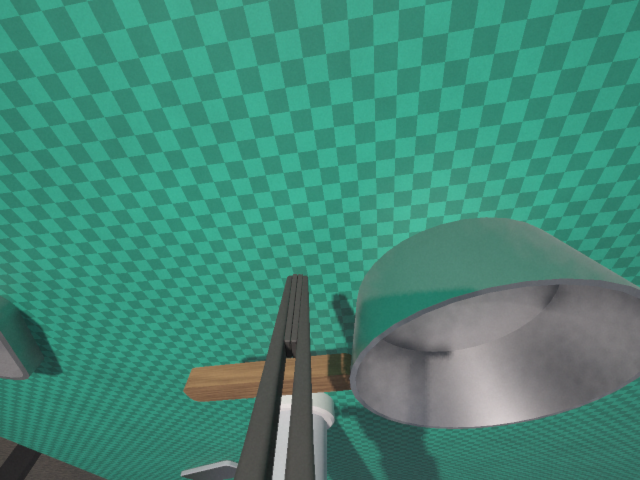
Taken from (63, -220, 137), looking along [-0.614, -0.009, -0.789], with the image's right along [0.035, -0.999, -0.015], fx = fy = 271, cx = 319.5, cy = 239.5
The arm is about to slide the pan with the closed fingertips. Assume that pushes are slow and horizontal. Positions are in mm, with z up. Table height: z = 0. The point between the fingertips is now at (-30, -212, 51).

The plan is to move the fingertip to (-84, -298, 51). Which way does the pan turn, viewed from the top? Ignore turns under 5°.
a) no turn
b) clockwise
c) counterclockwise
a

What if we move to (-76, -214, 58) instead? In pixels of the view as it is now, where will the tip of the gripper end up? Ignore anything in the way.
(302, 351)

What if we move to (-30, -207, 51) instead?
(287, 282)

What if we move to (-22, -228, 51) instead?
(334, 272)

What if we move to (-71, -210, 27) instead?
(300, 300)

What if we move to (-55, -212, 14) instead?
(303, 267)

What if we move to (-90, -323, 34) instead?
(472, 333)

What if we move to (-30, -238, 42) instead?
(353, 270)

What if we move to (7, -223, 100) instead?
(328, 330)
